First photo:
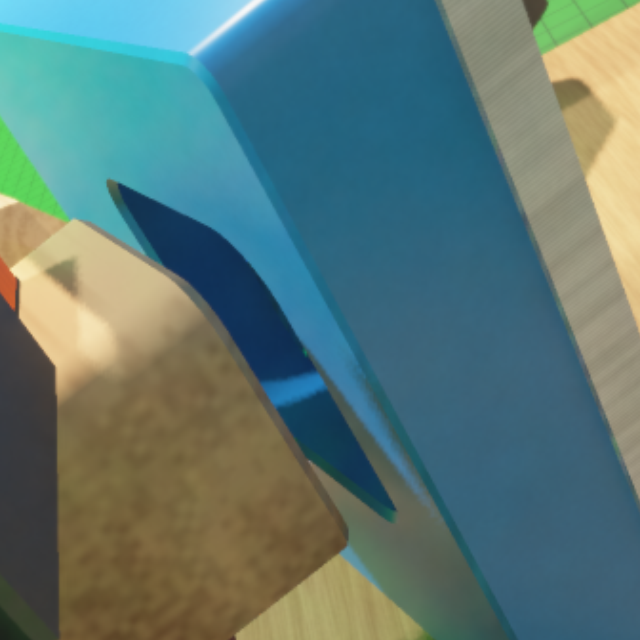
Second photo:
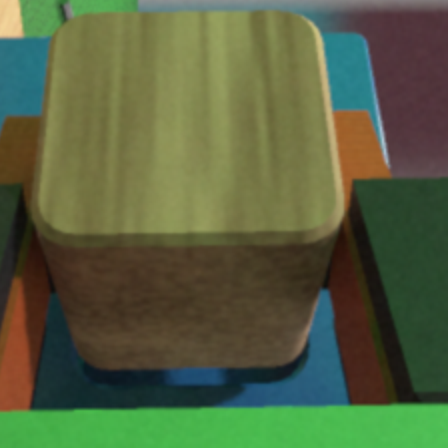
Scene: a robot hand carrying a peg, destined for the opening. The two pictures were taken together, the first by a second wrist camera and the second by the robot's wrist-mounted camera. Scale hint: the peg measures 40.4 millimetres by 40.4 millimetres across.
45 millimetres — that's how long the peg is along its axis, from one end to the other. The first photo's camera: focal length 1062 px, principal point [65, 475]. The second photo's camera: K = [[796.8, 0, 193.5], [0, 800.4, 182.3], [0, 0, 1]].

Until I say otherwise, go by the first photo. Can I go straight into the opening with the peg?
Yes. It's lined up and straight, so guide it straight in.
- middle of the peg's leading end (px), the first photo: [211, 371]
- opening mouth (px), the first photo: [244, 346]
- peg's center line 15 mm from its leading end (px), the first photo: [112, 449]
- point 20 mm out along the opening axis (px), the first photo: [113, 449]
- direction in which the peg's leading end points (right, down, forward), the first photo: [0.79, -0.62, -0.01]
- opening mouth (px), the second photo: [189, 276]
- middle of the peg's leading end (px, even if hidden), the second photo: [189, 264]
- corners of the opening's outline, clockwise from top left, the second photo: [87, 187], [288, 184], [307, 380], [73, 384]
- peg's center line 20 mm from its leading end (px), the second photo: [188, 207]
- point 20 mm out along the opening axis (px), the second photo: [188, 223]
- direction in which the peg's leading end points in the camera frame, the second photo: [0.00, 0.55, 0.84]
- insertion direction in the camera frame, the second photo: [0.00, 0.55, 0.84]
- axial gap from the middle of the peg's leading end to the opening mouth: 0.0050 m
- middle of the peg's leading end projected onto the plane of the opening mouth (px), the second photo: [189, 276]
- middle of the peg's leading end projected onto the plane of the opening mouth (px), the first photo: [244, 345]
